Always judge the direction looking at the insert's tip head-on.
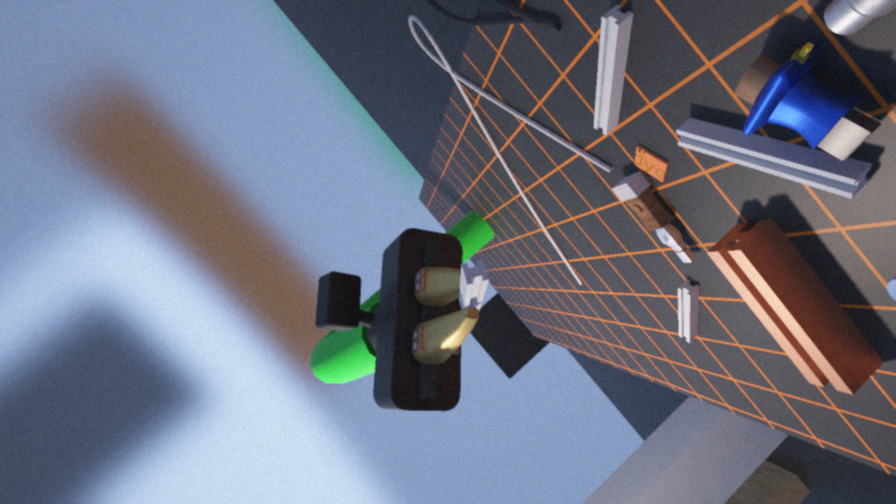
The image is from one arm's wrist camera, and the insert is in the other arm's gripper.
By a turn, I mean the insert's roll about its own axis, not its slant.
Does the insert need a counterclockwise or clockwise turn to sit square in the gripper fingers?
Clockwise

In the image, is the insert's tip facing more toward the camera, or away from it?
Toward
